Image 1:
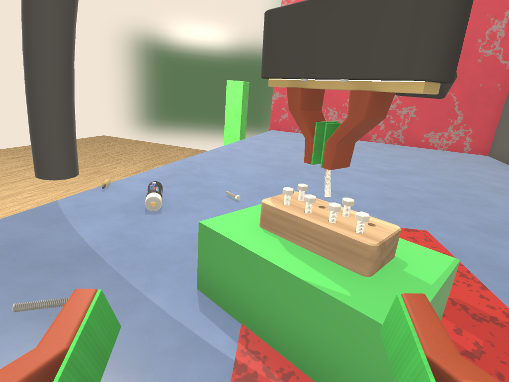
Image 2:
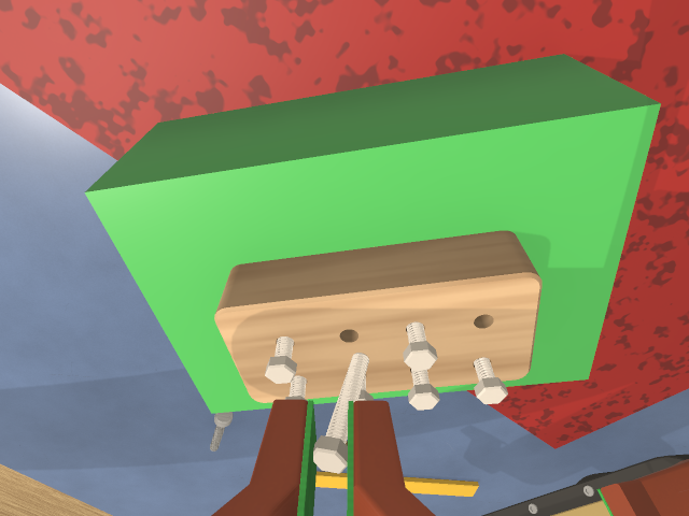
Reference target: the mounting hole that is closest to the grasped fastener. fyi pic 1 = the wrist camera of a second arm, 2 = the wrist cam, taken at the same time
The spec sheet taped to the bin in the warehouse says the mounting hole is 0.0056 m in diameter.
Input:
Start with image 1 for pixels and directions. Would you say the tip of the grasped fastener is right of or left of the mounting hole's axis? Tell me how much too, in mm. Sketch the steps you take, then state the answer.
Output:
Tip at (327, 197), mounting hole at (322, 207)
Gap along the axis ≈ 9.0 mm
Pushed straight in, it lands at (325, 208)
Its miss has a component of 3.9 px right
Scale that way ≈ 1.38 px/mm
Offset = 3.9 / 1.38 = 2.8 mm
Answer: 2.8 mm right

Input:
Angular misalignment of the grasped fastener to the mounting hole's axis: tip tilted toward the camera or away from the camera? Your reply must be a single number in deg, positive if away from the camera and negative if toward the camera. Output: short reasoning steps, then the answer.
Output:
If it were straight, the grasped fastener would be seen about 73° from end-on
It's seen about 84° from end-on
Its rear end leans 84 - 73 = 11° away from the camera, so its tip points toward the camera
Answer: -11

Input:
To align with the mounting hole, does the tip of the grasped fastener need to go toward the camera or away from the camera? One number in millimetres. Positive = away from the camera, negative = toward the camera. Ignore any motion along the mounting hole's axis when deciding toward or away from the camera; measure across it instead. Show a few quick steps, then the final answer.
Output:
Image 1: tip at (327, 197), mounting hole at (322, 207)
Image 2: tip at (360, 358), mounting hole at (349, 336)
Let g be the gap along the axis, d the offset away from image 1's camera, and s the offset to the right in image 1
s ≈ 2.8 mm
In image 1 it looks 7.9 mm out along the axis: 0.94 g + 0.33 d = 7.9
In image 2 it looks 6.2 mm out along the axis: 0.72 g - 0.55 d - 0.42 s = 6.2
Solving: g = 9.0 mm, d = -1.7 mm
Answer: +1.7

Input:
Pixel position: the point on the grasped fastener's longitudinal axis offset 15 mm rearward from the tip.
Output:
(327, 176)

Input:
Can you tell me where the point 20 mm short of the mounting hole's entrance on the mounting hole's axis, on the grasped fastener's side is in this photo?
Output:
(326, 181)

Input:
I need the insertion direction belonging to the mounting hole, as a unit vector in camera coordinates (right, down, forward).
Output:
[-0.08, 0.95, 0.31]

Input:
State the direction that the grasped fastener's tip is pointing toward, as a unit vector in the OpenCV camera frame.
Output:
[0.02, 1.00, 0.08]

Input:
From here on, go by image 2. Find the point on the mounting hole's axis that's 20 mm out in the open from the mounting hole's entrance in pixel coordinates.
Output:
(349, 392)

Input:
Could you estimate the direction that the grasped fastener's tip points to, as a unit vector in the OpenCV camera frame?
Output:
[0.26, -0.52, 0.81]

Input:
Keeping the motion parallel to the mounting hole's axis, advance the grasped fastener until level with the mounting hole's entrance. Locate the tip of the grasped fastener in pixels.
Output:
(360, 334)
